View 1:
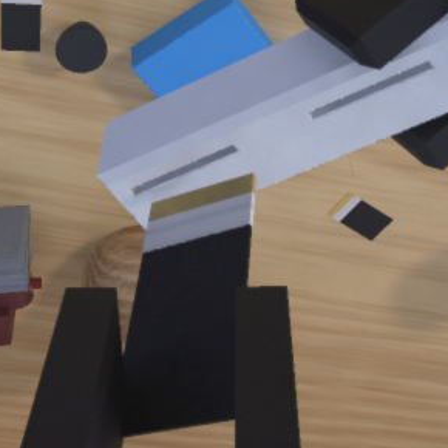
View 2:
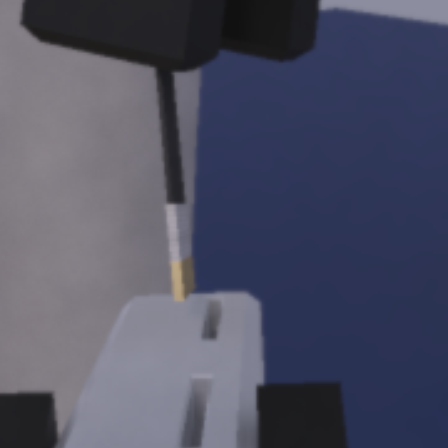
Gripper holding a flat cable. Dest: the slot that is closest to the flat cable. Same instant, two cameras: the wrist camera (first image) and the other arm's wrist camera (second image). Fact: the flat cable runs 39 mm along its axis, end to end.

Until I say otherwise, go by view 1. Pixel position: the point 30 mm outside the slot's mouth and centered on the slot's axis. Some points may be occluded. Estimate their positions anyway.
[171, 323]
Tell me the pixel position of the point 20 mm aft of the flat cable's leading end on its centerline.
[188, 297]
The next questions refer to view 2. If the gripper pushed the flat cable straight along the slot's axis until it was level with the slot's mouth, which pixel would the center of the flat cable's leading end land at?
[186, 322]
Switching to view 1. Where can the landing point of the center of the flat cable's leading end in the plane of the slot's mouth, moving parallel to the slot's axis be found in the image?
[203, 176]
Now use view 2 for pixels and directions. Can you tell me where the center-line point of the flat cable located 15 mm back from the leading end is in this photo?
[173, 160]
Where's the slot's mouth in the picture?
[212, 316]
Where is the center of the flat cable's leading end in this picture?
[185, 294]
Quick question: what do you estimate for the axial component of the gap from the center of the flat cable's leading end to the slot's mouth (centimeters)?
0.31 cm
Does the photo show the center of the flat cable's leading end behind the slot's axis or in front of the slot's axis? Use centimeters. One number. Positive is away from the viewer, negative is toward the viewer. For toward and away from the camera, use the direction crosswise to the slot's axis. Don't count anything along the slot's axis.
-0.24
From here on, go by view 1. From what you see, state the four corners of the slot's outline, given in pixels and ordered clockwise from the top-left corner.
[129, 190], [233, 145], [238, 152], [134, 196]
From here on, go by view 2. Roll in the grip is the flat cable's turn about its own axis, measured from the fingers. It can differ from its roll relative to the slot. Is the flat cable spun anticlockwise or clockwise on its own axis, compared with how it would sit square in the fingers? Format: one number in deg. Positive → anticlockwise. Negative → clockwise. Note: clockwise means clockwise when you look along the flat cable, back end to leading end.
29
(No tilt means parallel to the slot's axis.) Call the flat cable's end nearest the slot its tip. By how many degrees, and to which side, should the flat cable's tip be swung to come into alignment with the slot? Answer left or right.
3 degrees, left
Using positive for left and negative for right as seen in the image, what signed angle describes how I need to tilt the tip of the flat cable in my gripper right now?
3°
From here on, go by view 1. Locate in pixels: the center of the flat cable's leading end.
[202, 189]
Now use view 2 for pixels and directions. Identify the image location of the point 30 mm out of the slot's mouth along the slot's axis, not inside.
[200, 54]
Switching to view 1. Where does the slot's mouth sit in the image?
[182, 171]
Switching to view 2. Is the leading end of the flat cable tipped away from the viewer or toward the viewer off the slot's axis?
toward
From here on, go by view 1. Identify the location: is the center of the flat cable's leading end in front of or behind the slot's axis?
behind
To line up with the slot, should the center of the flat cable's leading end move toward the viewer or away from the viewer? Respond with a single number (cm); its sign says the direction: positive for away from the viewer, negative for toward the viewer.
-0.09
